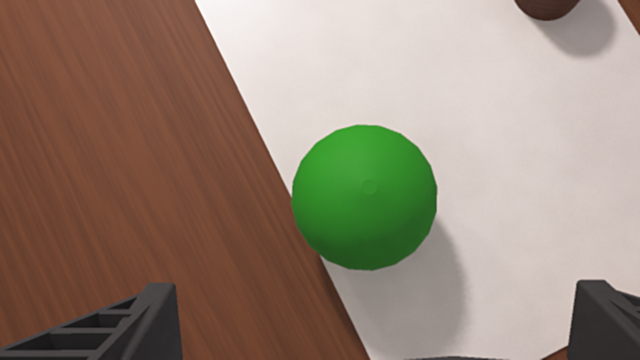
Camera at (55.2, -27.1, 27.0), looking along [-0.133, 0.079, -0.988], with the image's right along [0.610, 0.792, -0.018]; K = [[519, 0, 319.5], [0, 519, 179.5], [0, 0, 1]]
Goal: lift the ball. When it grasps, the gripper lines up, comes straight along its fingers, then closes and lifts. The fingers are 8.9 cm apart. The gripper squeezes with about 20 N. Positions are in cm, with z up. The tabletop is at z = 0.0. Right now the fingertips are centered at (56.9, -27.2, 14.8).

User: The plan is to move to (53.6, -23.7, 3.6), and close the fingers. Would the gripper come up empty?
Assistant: No.
